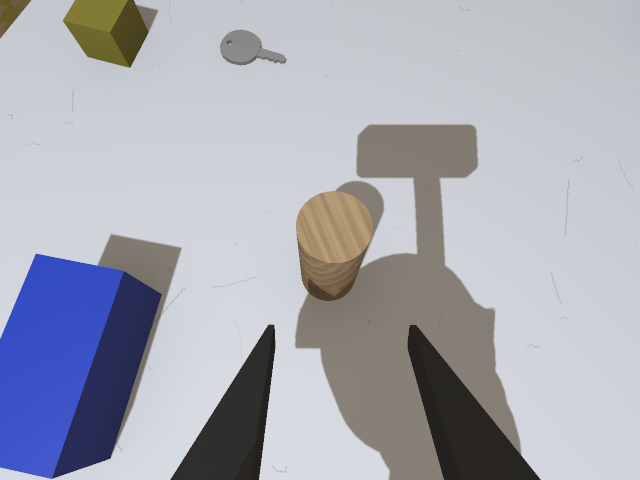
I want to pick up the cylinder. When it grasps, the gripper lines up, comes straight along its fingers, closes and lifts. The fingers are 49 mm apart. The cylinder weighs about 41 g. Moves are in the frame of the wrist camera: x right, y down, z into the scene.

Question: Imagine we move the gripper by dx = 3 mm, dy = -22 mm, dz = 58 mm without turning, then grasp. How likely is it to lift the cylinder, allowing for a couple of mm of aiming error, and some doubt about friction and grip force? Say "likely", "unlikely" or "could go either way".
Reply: could go either way

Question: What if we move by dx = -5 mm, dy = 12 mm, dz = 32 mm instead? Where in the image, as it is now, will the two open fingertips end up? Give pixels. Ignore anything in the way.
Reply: (270, 345) and (382, 346)

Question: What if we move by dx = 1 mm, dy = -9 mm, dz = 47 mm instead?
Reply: (286, 294) and (390, 294)

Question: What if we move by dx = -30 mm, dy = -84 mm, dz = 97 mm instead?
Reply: (240, 155) and (324, 155)

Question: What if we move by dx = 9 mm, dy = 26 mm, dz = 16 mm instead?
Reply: (302, 390) and (423, 390)
